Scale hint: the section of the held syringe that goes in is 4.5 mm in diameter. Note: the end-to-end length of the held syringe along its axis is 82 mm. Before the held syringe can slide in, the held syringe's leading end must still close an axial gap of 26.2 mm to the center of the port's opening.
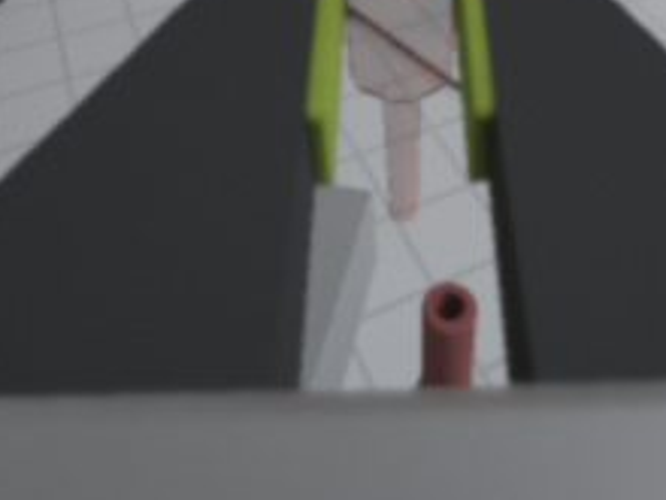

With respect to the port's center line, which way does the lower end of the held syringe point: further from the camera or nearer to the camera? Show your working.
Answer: Lower end at (403, 212)
20 mm back along its center line: (401, 80)
If it were straight, that would be at (402, 96)
The difference has a component of 18.0 px further from the camera
At about 6.25 px/mm, that's 18.0 / 6.25 = 2.9 mm
Its tail end leans asin(2.9 / 20) = 8° that way, so its lower end points nearer to the camera
Final answer: Nearer

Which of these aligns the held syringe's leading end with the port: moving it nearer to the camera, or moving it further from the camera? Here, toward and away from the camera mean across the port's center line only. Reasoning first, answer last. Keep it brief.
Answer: Lower end at (403, 212), port at (449, 306)
Gap along the axis ≈ 26.2 mm
Pushed straight in, it lands at (405, 326)
Its miss has a component of 21.0 px nearer to the camera
Scale that way ≈ 6.28 px/mm
Offset = 21.0 / 6.28 = 3.3 mm
Final answer: Further

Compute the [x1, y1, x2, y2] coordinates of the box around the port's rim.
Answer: [433, 291, 465, 321]

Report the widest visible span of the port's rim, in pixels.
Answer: 32 px

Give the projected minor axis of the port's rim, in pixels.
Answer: 29 px

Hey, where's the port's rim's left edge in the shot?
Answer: (433, 305)

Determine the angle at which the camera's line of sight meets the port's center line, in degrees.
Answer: 31°

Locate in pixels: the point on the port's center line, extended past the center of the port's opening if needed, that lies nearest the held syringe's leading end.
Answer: (455, 192)
